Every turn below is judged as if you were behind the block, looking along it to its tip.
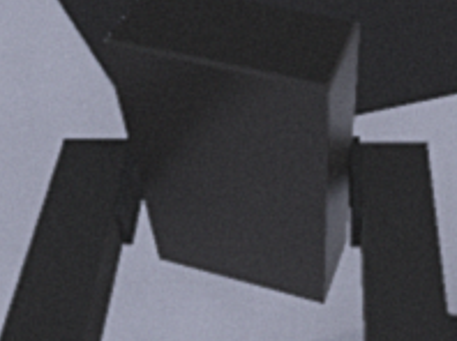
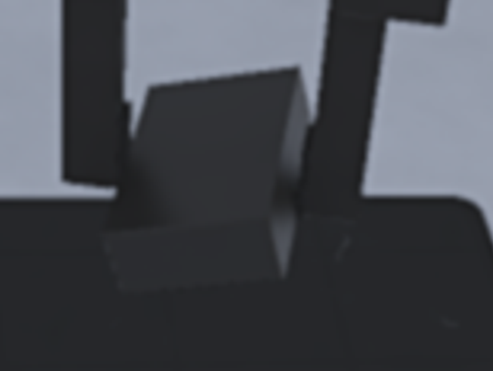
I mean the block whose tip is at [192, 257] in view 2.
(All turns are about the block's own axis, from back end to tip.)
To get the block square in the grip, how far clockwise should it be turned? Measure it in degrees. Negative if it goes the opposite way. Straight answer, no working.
-17
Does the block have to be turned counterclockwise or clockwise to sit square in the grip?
counterclockwise
